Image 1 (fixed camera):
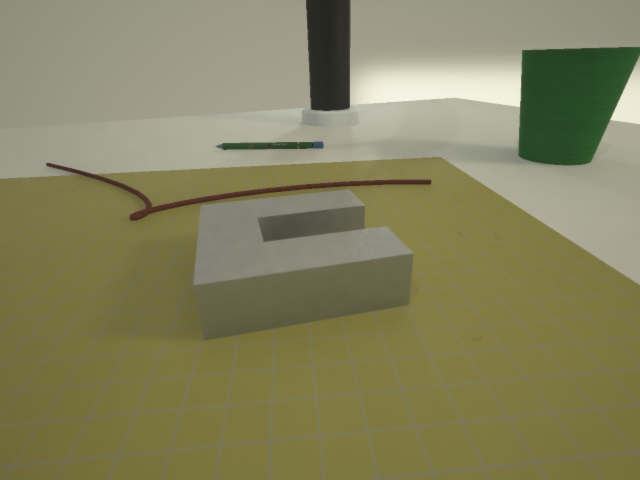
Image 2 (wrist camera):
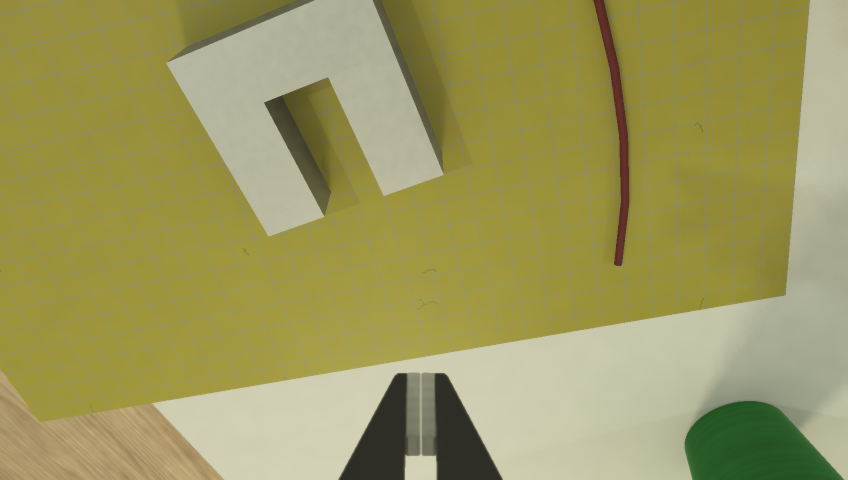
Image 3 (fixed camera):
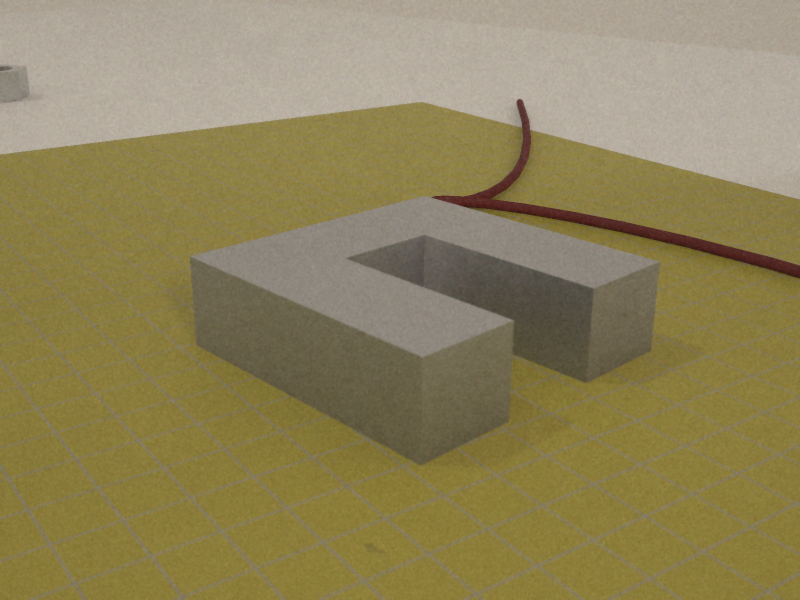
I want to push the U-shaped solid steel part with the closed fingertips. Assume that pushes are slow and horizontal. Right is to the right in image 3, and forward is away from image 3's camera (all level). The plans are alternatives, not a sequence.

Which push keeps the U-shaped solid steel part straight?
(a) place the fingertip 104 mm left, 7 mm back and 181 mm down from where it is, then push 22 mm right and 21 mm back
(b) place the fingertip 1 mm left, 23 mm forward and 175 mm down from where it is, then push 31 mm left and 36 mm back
(b)

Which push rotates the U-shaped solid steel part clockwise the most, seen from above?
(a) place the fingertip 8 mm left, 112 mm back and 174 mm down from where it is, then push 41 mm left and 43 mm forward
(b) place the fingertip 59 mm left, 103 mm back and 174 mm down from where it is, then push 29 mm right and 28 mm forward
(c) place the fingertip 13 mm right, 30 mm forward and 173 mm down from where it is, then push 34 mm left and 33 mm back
(a)

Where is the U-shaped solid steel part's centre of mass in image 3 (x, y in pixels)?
(412, 300)

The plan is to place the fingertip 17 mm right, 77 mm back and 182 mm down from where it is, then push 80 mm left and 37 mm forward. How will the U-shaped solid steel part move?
It slides, and turns clockwise by about 35° (seen from above).

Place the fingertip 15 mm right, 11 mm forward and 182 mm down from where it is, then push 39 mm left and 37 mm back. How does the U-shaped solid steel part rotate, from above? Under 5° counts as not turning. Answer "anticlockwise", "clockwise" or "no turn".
clockwise

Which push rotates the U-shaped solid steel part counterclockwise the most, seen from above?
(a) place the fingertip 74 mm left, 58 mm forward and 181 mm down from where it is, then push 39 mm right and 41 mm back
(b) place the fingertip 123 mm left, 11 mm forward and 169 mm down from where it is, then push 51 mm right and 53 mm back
(b)

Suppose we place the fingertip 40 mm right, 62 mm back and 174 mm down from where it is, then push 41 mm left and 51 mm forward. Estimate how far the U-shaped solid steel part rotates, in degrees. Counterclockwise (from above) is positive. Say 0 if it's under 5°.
19

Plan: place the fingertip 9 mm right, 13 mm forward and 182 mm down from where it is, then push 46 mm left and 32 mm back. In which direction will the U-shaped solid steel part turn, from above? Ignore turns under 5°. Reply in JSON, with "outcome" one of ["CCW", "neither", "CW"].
{"outcome": "neither"}
